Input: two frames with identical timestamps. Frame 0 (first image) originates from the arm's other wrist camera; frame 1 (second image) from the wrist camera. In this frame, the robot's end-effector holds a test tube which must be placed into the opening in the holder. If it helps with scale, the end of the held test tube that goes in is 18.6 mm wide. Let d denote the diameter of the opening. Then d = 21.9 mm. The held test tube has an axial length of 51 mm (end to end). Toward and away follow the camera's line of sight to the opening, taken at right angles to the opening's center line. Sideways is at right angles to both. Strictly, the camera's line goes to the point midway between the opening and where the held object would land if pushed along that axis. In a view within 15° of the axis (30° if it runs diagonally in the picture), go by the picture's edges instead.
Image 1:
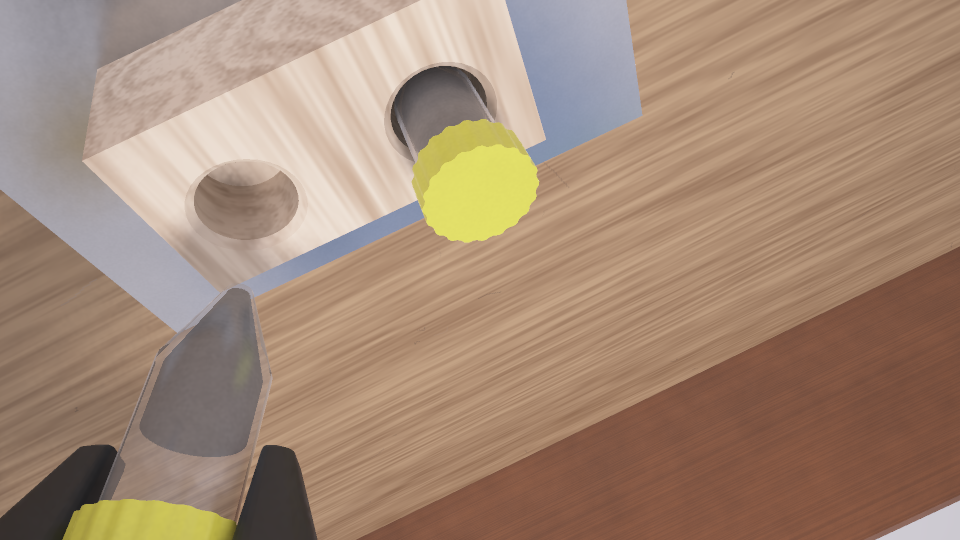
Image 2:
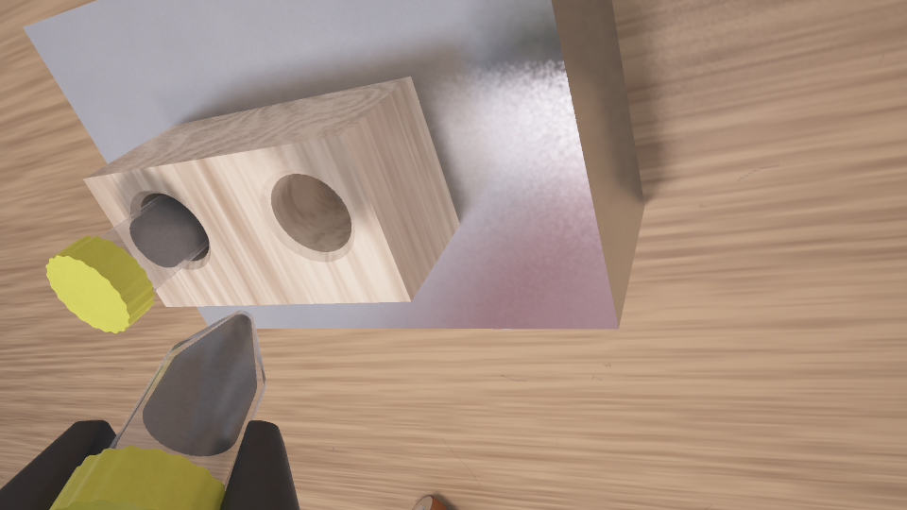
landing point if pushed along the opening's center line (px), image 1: (231, 189)
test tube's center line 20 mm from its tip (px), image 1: (209, 388)
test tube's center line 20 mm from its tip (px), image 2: (208, 389)
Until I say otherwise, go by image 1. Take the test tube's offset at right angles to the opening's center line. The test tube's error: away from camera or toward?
Toward the camera.
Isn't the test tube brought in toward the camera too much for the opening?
Yes
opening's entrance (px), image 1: (248, 207)
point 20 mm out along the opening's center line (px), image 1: (255, 270)
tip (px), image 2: (243, 319)
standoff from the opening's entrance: 30.4 mm
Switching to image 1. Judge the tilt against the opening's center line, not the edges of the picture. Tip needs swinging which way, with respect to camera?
Away from the camera.
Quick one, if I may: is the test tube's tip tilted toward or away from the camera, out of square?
Toward
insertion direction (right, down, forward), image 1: [-0.31, -0.69, 0.66]
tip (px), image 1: (240, 291)
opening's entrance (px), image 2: (306, 218)
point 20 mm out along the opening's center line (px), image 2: (258, 266)
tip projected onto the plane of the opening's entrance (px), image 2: (317, 239)
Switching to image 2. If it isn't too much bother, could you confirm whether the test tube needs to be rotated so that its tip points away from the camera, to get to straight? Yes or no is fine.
No
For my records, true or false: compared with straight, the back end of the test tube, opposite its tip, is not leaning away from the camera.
True
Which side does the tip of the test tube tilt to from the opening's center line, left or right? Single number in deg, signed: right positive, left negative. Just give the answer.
-11.2
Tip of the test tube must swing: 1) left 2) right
2
